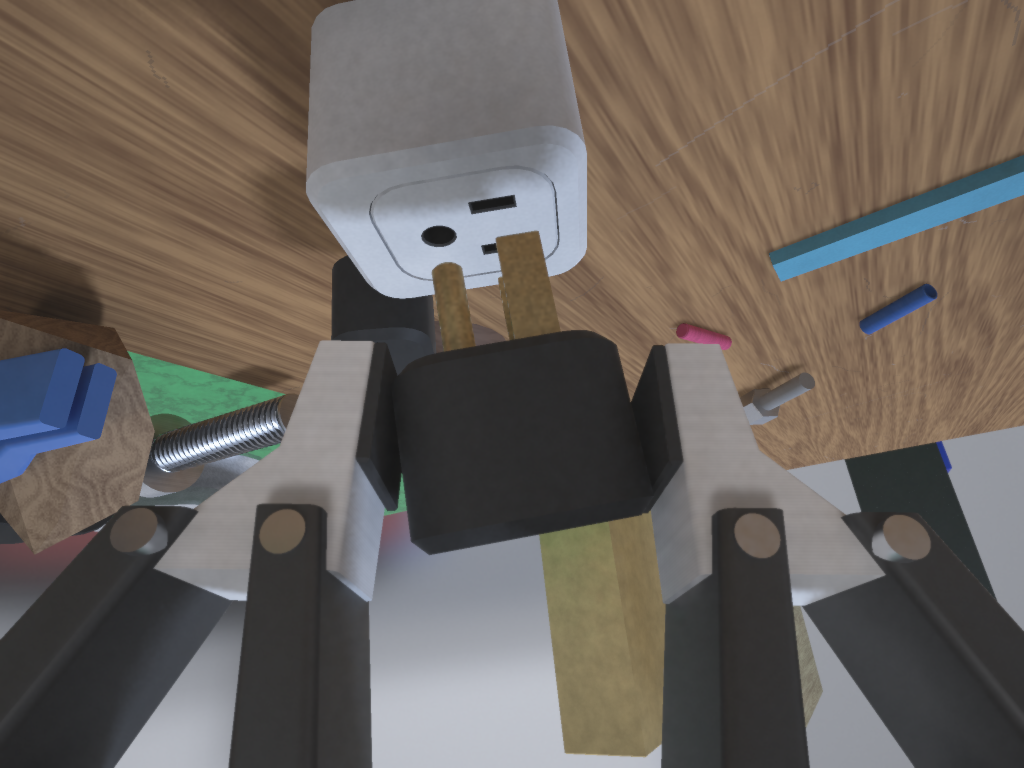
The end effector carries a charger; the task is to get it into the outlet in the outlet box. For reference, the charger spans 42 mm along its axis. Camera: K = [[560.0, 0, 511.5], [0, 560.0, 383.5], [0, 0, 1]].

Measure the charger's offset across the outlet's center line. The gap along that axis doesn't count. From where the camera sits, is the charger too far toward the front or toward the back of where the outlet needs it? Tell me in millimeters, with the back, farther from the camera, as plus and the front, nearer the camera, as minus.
-12 mm
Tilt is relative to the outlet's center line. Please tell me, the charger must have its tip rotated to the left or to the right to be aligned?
To the right.
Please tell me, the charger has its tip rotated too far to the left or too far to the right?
Too far to the left.
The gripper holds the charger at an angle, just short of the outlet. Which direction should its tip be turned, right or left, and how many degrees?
Right, 4 degrees
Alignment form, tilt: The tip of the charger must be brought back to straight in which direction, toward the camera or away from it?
The tip must be brought back 5° away from the camera.
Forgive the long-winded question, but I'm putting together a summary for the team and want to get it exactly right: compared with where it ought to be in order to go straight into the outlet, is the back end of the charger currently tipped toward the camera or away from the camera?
Away
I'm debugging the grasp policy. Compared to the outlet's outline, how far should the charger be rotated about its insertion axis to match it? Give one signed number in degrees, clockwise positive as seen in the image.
-6°
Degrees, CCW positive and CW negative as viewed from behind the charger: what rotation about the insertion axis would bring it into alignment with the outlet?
6°
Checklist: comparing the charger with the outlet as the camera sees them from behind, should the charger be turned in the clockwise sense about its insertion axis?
No
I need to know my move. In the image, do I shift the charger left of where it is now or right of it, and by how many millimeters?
Left of it, 2 mm
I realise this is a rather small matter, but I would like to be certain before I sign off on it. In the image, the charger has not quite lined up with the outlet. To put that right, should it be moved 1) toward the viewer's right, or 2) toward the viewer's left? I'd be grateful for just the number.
2
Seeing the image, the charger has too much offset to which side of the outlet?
The right
